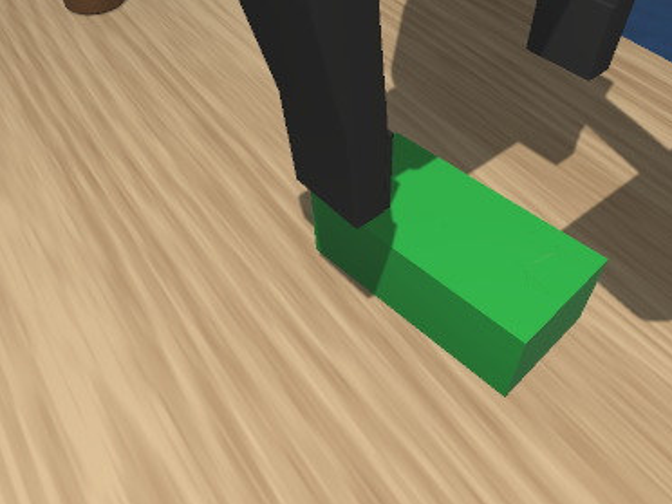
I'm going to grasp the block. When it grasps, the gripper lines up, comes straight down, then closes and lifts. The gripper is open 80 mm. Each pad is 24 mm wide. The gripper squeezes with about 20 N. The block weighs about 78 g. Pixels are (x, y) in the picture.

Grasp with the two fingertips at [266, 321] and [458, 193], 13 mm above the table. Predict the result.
It's held firmly, and lifts cleanly.
